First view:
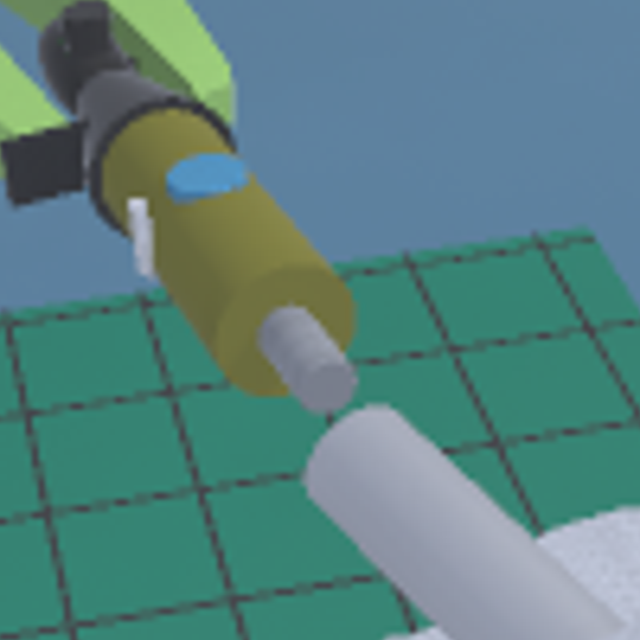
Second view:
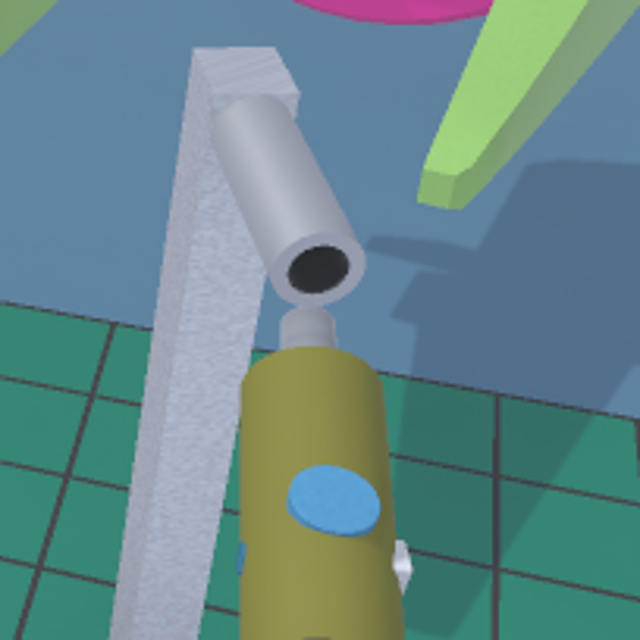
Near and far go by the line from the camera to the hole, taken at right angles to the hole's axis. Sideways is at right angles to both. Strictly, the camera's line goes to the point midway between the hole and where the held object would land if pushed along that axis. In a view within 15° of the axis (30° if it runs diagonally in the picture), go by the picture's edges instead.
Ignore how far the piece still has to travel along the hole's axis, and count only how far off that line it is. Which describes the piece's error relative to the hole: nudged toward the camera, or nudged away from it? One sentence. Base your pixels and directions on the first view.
It's nudged away from the camera.
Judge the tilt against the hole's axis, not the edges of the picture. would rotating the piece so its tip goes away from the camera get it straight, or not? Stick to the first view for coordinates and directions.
yes
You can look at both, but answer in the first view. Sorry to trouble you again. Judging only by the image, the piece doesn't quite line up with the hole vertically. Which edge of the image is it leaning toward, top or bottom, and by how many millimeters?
Top, 2.2 mm
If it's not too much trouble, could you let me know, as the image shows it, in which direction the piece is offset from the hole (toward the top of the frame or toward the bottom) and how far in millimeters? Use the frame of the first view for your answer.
Toward the top of the frame, 2.2 mm
